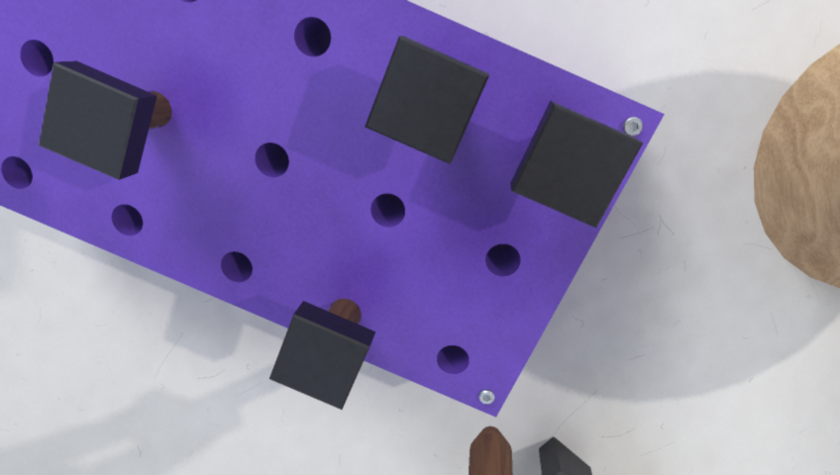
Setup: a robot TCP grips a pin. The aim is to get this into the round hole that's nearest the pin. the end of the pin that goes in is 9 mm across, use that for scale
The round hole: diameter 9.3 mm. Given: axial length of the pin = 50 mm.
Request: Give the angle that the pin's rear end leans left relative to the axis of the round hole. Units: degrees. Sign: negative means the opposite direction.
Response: +0.1
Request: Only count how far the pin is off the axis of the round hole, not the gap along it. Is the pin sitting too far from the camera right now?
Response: No
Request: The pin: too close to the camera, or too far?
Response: Too close
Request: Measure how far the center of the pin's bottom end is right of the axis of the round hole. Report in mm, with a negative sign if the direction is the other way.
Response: +10.5
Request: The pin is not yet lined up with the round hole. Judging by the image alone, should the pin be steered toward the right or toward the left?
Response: Toward the left
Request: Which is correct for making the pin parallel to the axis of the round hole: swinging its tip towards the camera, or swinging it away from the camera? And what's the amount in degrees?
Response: away, 3.7°
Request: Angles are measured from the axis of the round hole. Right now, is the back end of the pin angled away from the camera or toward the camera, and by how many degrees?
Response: Away from the camera, 3.7 degrees
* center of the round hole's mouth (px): [452, 359]
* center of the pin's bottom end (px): [490, 433]
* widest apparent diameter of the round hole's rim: 33 px
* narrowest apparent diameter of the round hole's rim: 29 px
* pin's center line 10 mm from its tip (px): [490, 466]
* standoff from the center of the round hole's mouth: 36.1 mm
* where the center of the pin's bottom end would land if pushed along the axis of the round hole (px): [490, 353]
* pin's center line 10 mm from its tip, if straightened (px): [490, 464]
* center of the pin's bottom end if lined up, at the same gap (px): [443, 440]
